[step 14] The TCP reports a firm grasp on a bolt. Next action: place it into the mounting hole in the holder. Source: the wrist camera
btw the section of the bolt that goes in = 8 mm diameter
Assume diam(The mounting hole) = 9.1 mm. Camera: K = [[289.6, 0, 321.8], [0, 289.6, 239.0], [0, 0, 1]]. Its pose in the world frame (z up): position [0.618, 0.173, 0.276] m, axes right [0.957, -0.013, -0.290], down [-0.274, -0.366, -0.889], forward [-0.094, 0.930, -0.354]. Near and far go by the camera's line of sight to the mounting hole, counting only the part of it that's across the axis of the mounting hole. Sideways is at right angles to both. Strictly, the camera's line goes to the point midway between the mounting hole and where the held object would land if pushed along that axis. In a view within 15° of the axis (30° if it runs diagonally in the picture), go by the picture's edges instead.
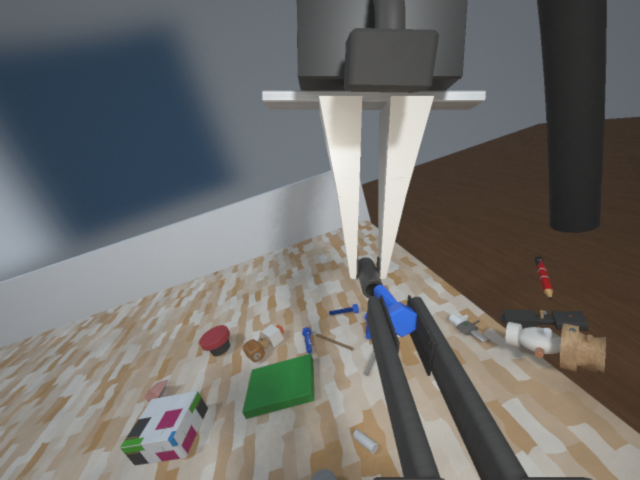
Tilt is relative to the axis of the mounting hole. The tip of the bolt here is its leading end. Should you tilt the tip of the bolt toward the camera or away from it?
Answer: toward
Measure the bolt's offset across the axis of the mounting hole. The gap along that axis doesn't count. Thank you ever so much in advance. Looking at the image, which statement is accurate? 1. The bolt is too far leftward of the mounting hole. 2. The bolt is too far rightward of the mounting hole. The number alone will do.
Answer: 2
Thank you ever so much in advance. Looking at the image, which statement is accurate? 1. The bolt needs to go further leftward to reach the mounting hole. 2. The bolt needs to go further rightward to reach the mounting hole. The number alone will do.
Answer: 1
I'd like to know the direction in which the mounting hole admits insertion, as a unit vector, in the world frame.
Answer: [0.01, 1.00, -0.03]
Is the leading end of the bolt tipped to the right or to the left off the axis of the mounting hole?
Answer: Left
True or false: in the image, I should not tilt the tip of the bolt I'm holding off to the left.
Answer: True
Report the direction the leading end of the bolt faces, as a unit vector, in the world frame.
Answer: [-0.08, 0.97, -0.23]
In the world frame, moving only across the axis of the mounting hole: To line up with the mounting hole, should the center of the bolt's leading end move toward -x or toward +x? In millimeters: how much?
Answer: -x, 4 mm
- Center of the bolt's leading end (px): (380,291)
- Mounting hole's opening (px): (373,289)
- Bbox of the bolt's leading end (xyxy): [373, 284, 386, 297]
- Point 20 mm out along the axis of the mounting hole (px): (379,308)
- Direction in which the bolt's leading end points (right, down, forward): [-0.02, -0.12, 0.99]
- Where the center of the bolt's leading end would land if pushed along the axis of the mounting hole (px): (379,289)
